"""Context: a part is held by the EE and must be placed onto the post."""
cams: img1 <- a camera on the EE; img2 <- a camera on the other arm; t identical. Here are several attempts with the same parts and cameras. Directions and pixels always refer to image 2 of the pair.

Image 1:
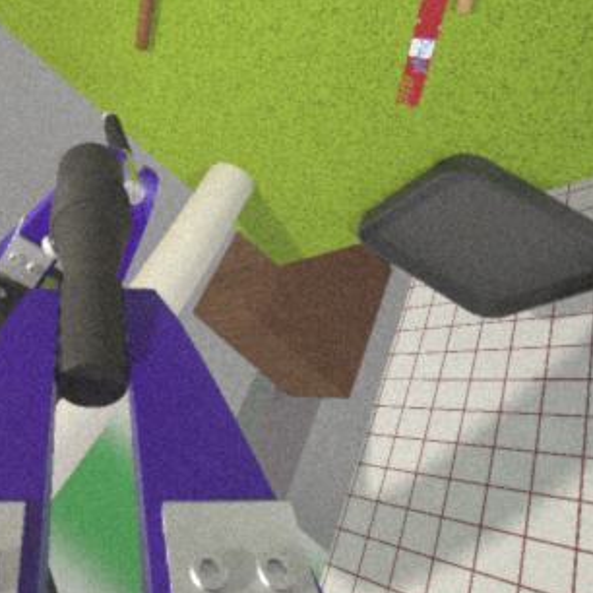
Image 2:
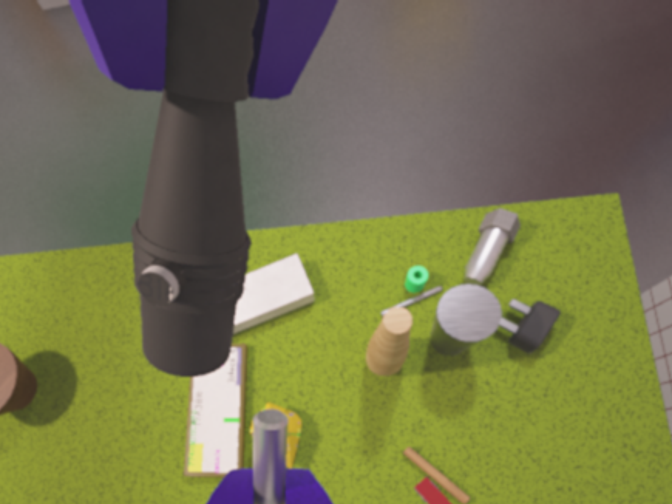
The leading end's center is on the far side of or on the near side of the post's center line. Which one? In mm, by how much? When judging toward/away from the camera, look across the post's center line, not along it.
far side, 4.8 mm
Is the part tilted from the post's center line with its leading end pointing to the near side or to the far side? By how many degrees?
far side, 16°
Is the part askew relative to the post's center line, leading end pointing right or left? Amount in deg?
left, 7°
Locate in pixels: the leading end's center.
(187, 348)
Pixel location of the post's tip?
(271, 416)

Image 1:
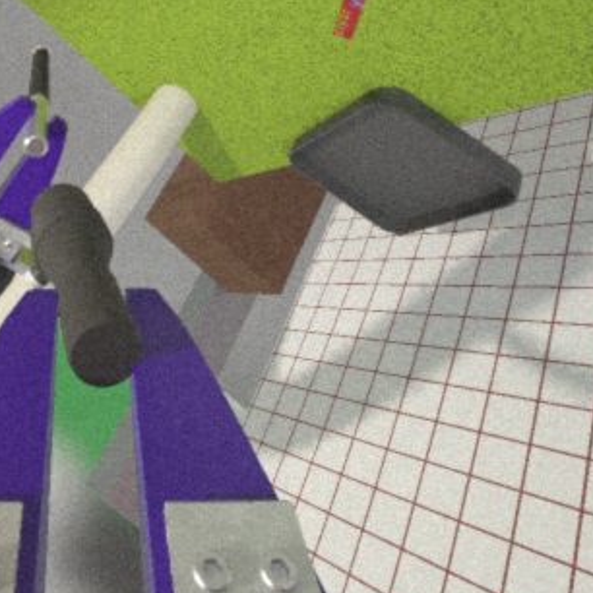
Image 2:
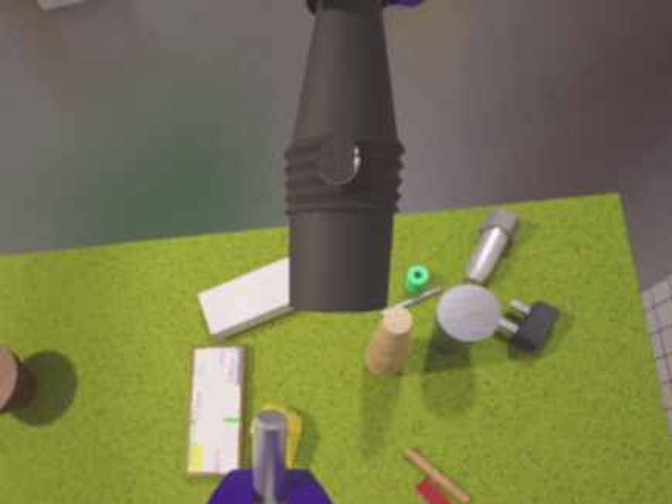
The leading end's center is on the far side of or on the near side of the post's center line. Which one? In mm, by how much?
near side, 2.1 mm
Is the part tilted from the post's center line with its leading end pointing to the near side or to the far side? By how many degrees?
near side, 11°
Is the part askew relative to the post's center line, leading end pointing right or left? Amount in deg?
right, 2°
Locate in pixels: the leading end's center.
(337, 305)
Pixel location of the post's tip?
(271, 416)

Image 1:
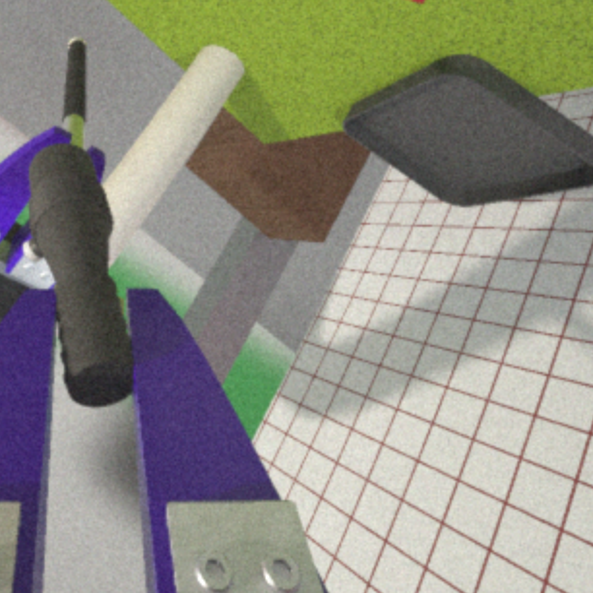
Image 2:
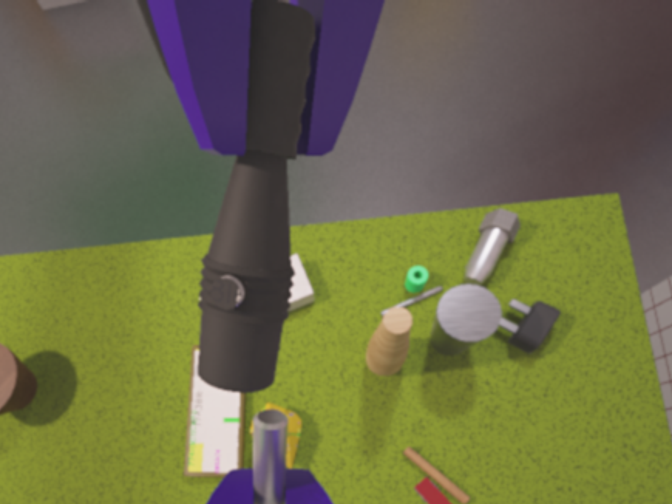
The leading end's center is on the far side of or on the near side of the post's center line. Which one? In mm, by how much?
far side, 9.7 mm
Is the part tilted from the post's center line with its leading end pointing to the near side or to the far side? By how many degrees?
near side, 4°
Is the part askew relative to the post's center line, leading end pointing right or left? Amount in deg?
left, 7°
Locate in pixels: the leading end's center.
(236, 375)
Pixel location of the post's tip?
(271, 416)

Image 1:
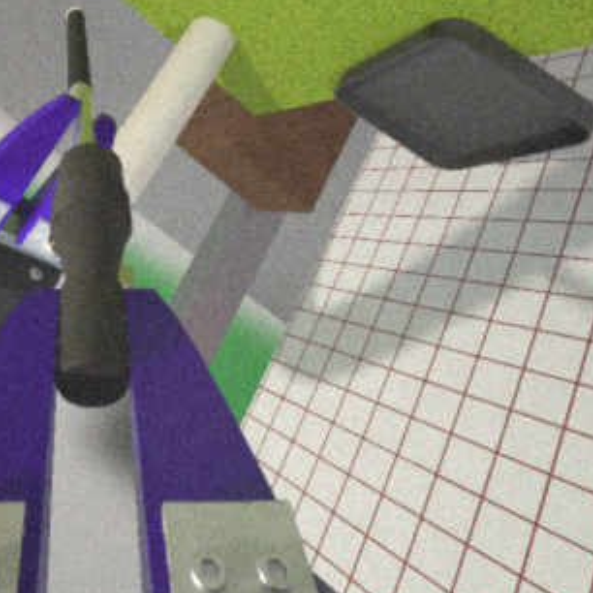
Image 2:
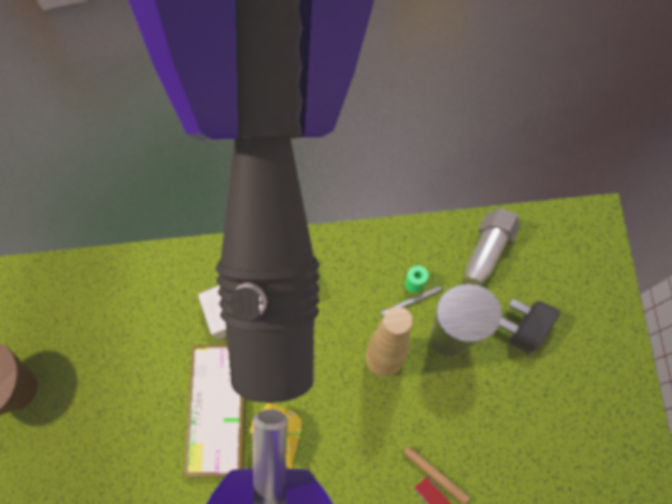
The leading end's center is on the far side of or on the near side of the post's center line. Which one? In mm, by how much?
far side, 2.4 mm
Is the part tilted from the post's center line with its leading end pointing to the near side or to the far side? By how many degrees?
near side, 1°
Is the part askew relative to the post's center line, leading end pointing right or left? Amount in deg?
right, 3°
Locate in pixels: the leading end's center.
(272, 381)
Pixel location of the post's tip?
(271, 416)

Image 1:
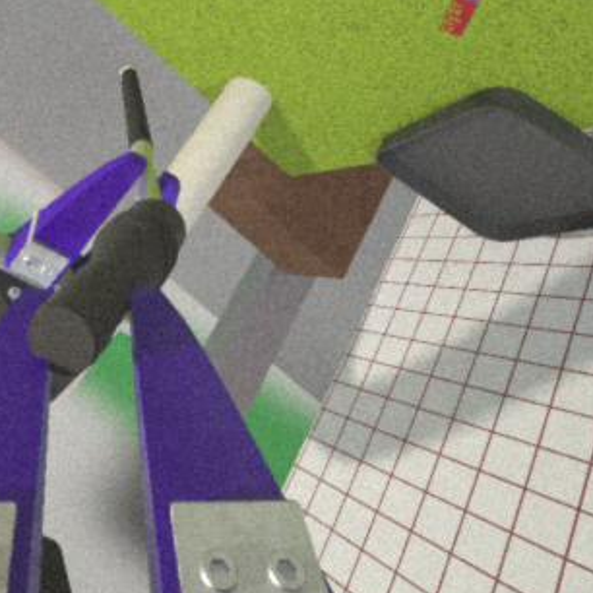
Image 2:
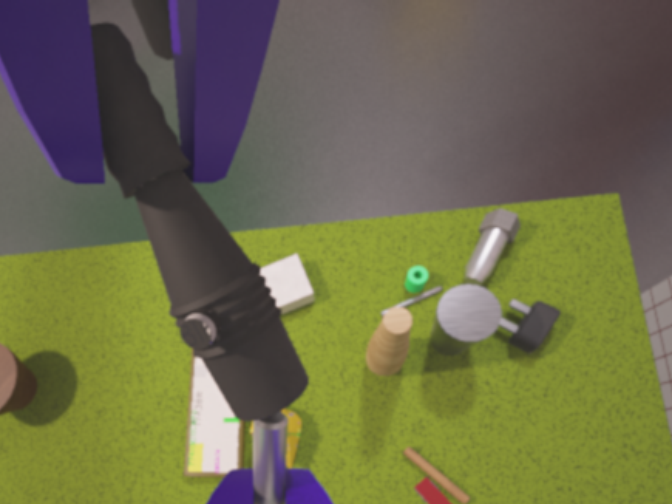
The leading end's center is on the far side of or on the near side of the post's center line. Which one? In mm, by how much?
far side, 0.2 mm
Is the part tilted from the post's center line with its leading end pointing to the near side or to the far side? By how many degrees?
near side, 4°
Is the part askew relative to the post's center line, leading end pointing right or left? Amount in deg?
right, 26°
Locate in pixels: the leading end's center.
(271, 395)
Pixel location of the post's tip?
(271, 416)
